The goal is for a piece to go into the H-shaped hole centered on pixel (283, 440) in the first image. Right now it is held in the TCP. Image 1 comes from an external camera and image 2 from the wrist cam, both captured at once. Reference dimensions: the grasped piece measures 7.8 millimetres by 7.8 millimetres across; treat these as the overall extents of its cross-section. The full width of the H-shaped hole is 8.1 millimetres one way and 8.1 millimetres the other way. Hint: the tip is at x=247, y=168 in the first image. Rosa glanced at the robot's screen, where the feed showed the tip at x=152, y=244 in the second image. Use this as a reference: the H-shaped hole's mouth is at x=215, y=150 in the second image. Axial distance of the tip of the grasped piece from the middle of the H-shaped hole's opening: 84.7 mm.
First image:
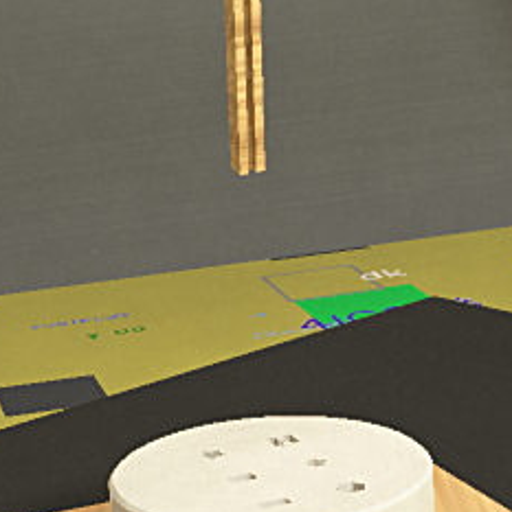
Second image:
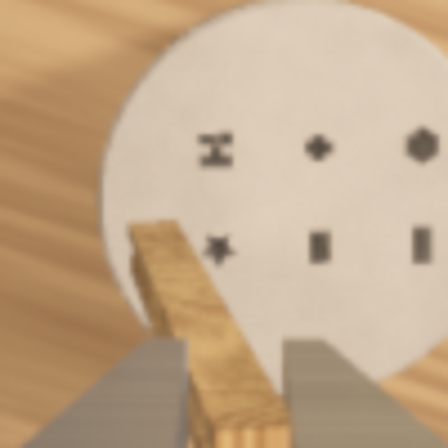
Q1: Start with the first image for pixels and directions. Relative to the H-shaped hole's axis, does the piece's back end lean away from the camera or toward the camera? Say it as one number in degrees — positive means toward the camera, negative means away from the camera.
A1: 11
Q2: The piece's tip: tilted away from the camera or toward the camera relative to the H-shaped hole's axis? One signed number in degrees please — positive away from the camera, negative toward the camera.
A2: 11
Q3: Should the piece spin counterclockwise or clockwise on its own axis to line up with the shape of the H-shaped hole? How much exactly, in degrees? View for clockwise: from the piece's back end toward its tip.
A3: Hard to tell from this view: somewhere between 9 degrees clockwise and 23 degrees counterclockwise. A closer look or another angle would help.
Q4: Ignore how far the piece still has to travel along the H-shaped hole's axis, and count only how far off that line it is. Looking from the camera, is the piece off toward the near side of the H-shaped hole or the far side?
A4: Far side
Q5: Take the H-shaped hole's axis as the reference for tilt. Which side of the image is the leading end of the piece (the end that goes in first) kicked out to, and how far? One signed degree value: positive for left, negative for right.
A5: 2°
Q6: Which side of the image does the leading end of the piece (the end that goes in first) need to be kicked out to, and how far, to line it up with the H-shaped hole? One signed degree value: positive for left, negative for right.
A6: -2°
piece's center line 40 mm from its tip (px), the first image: x=243, y=40
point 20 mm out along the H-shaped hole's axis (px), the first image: x=279, y=378
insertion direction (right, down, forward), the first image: [0.09, 0.95, 0.30]
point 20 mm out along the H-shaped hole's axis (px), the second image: x=214, y=164
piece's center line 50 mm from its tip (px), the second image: x=204, y=356
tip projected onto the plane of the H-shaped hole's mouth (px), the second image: x=178, y=159
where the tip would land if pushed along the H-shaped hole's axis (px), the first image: x=266, y=433
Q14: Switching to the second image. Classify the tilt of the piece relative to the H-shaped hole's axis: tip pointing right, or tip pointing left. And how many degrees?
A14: left, 11 degrees
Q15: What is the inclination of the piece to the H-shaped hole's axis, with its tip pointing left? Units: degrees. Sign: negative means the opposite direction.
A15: 11
